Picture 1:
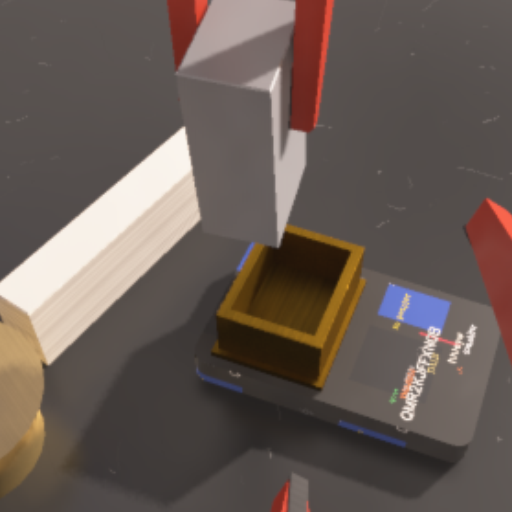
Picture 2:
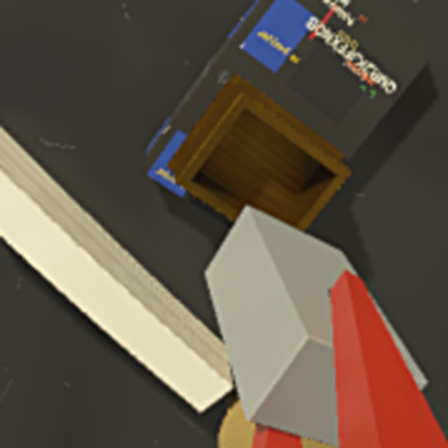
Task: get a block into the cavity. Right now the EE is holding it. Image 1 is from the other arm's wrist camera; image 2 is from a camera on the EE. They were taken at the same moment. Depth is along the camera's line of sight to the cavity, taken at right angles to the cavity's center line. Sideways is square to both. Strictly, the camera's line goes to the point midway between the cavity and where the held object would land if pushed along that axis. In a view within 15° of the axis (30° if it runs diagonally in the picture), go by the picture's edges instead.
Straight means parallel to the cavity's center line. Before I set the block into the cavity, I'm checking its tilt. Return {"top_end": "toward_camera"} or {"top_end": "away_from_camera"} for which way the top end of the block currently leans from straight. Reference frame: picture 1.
{"top_end": "toward_camera"}
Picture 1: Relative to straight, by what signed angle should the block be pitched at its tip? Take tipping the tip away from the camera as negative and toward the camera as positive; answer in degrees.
+4.8°
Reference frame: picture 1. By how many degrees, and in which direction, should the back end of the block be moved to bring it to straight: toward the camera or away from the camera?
4.8°, away from the camera
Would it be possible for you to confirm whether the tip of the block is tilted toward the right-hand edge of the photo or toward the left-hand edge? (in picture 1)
It is tilted toward the right-hand edge.
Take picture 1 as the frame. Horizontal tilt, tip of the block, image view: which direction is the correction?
Left
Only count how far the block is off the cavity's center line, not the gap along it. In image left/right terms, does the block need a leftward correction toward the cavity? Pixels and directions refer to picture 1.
No
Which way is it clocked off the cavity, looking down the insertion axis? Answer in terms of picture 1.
Counterclockwise
